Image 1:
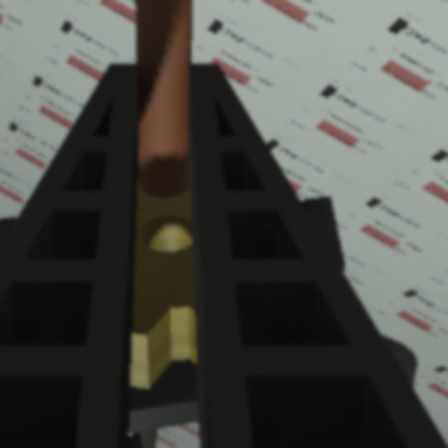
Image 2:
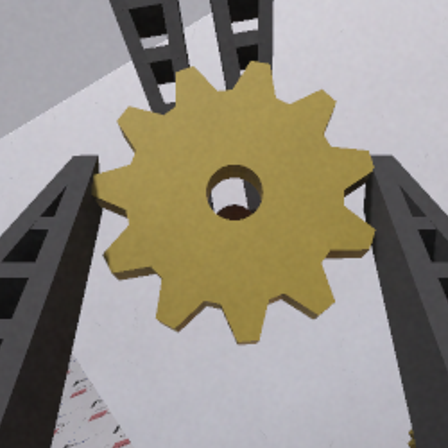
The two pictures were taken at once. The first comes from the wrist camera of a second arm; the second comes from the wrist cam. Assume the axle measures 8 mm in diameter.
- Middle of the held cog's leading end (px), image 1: (168, 232)
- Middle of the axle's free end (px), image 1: (164, 185)
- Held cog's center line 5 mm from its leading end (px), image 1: (169, 259)
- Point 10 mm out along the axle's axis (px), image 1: (164, 232)
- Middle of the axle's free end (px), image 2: (234, 227)
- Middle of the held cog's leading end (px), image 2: (234, 204)
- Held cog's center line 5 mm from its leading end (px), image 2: (234, 197)
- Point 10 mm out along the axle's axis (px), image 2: (234, 226)
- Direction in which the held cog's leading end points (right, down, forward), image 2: [0.01, 0.35, 0.93]
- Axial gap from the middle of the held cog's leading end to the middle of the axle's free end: 0.6 cm
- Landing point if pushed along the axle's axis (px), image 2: (234, 205)
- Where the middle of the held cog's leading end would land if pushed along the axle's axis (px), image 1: (168, 203)
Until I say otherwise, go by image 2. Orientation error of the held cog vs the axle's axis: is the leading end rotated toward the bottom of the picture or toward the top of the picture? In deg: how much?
10.6° down
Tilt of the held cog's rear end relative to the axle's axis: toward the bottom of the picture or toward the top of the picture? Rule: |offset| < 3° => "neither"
Up
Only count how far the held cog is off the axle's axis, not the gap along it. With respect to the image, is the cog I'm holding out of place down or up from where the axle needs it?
up
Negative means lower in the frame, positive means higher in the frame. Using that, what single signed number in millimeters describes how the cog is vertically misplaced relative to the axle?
+4 mm
